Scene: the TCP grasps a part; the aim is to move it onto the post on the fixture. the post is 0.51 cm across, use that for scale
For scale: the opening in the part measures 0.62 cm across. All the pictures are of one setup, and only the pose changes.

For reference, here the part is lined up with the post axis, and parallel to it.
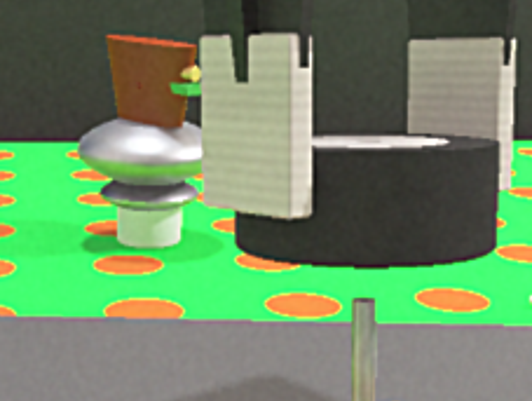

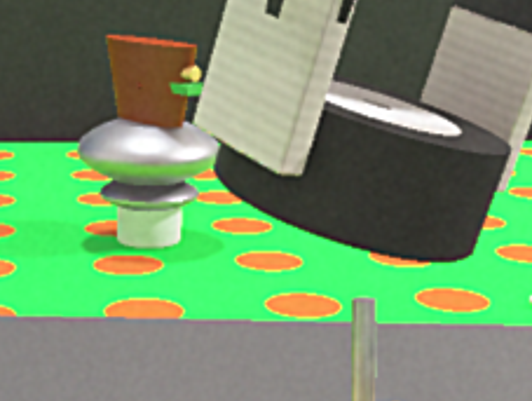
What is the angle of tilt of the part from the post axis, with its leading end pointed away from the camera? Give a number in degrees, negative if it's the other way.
6
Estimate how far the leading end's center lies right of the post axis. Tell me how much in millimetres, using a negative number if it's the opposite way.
-4.4

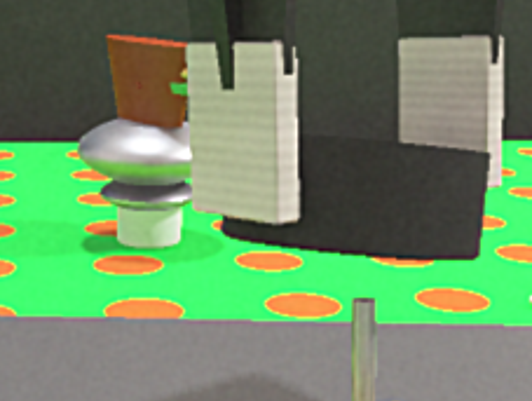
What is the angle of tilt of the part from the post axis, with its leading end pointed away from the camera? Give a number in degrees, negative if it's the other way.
-6
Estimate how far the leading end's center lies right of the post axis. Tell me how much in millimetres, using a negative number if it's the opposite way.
-3.3

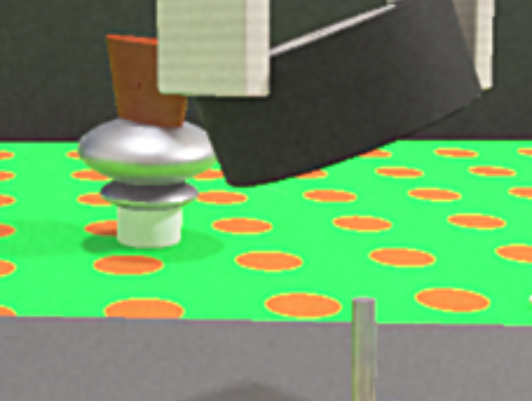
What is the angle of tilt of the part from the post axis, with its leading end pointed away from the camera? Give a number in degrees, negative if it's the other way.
4
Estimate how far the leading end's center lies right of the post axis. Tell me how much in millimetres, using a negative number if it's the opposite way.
-2.6

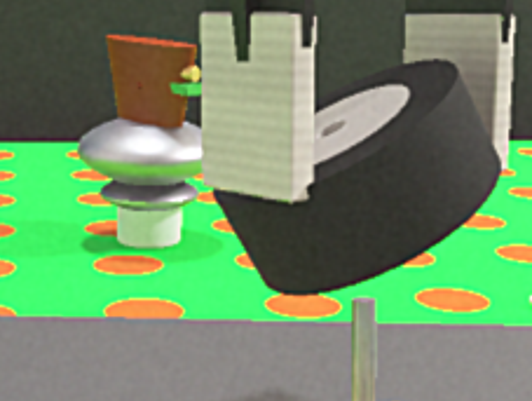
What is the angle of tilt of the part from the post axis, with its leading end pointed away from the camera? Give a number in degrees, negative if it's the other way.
15
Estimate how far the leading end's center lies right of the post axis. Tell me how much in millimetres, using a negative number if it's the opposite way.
3.0

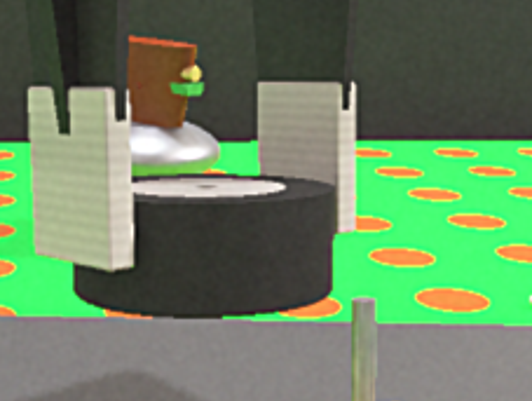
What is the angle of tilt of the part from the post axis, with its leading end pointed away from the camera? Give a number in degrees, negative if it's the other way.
0
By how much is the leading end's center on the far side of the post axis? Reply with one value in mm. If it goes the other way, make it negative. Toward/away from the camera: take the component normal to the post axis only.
0.1
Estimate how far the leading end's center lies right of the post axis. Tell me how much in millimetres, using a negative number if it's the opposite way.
-33.4

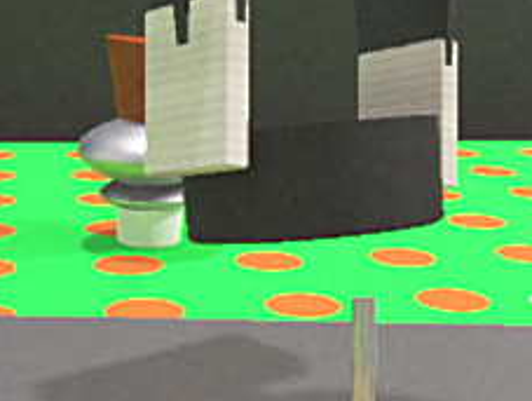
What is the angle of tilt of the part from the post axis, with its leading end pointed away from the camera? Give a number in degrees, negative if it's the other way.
-4
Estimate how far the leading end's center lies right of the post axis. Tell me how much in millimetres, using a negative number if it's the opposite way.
-10.3

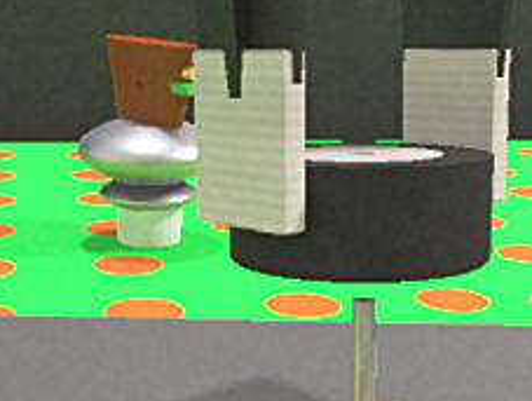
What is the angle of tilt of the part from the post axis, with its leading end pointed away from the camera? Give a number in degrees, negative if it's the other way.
1
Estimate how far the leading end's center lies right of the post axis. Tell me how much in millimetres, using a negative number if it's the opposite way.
-1.2
